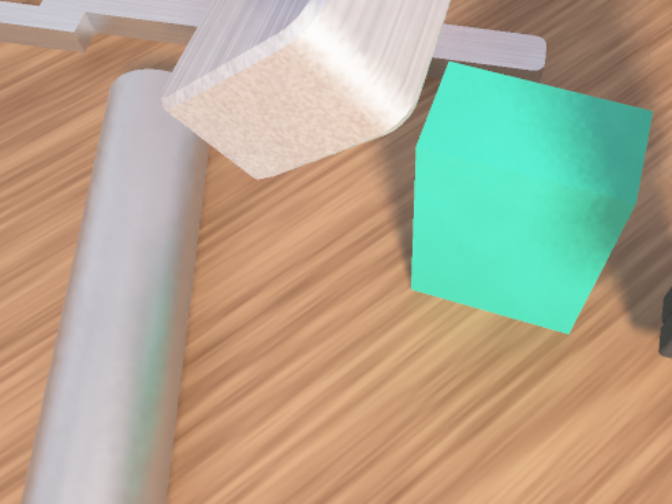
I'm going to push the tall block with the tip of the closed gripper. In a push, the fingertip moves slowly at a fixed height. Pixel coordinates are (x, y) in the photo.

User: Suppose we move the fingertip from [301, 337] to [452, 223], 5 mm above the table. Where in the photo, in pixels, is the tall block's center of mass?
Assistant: [515, 212]

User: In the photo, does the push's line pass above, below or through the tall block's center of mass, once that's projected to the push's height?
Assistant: Above it

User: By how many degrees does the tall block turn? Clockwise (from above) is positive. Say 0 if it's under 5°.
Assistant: 30
